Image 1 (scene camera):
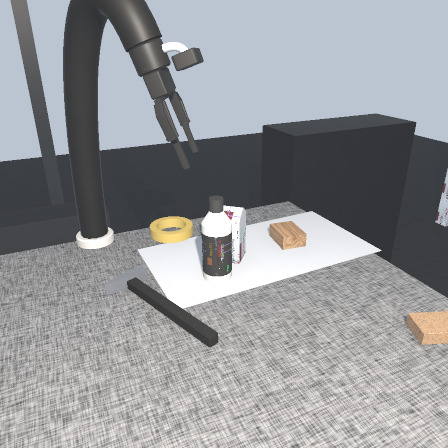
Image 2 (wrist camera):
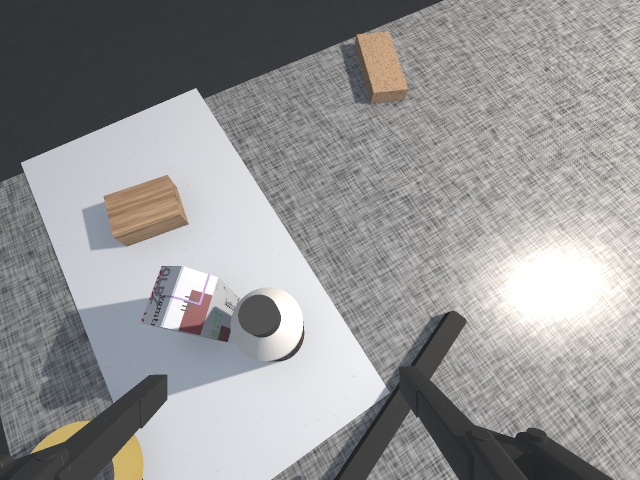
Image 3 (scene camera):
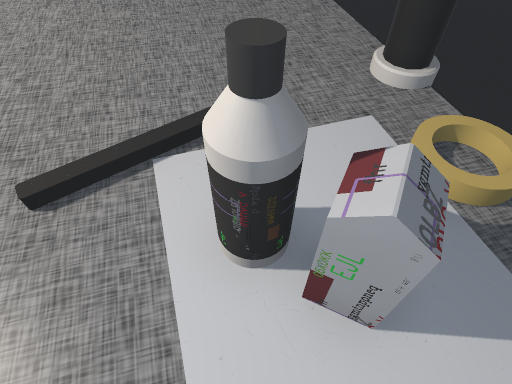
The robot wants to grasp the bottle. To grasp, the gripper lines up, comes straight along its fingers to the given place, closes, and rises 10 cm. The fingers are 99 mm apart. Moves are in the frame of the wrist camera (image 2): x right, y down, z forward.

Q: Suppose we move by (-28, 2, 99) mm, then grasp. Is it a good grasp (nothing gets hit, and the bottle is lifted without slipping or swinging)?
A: Yes

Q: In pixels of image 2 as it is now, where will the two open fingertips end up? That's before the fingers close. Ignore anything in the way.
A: (191, 329) and (328, 325)
